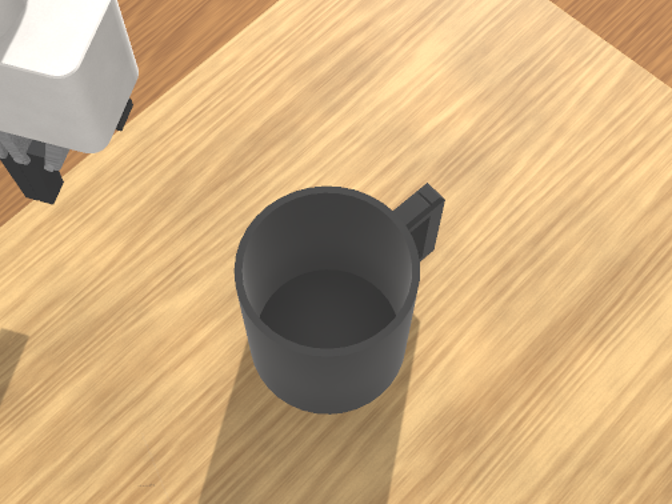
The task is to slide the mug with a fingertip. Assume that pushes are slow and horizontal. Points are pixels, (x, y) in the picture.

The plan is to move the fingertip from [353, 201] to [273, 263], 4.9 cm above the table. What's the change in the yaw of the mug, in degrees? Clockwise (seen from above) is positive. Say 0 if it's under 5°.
-34

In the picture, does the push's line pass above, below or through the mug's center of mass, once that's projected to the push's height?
Above it

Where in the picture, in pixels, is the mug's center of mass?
[337, 303]

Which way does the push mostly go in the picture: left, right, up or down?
left
